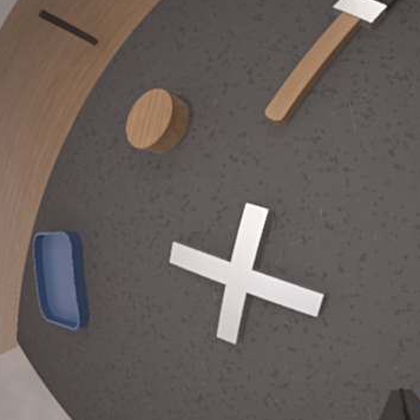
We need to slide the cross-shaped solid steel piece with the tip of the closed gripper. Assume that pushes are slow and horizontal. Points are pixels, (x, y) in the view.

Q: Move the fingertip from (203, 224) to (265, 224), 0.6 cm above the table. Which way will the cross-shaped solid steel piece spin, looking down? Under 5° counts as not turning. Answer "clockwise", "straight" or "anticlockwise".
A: clockwise
